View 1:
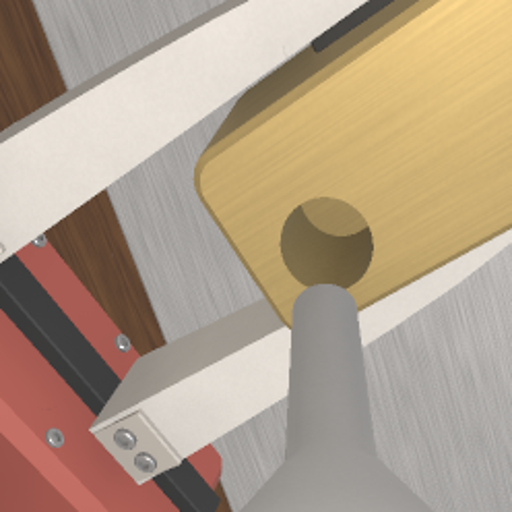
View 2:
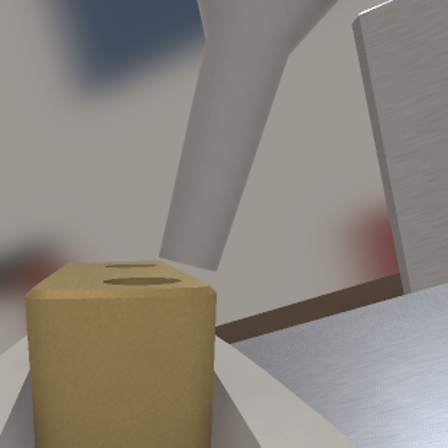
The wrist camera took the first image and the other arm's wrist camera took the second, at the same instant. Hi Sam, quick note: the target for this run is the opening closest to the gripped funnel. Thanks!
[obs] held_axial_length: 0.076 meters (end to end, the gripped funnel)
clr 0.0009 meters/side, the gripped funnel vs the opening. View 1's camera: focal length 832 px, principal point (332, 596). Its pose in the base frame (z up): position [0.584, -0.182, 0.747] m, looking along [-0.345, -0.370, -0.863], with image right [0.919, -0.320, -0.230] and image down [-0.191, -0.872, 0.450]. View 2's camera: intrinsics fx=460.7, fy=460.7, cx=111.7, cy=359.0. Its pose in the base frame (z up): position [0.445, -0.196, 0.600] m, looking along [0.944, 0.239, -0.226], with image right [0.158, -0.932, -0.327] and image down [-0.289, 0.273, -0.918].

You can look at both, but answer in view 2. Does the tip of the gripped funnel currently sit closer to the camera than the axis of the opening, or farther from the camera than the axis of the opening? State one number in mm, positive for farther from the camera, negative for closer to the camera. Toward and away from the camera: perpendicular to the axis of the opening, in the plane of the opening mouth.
-4
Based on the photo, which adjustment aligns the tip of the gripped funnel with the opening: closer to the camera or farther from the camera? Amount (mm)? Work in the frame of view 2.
4 mm farther
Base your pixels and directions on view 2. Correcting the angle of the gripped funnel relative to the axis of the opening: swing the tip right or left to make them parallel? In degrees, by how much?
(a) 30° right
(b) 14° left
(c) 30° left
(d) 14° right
d
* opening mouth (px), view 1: (326, 246)
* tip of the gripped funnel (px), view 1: (324, 311)
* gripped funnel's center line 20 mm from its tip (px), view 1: (327, 387)
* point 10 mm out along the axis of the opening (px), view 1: (320, 269)
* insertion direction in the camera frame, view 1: [0.10, -0.69, 0.72]
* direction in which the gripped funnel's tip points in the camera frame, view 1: [-0.03, -0.83, 0.55]
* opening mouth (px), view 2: (141, 281)
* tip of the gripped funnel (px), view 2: (187, 263)
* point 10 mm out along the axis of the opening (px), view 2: (141, 232)
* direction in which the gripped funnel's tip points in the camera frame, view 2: [-0.23, 0.94, 0.26]
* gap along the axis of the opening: 4 mm
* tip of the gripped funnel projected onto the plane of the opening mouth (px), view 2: (187, 282)
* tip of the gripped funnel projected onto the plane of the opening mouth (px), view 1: (326, 303)
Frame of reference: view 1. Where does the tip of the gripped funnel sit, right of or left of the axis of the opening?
right
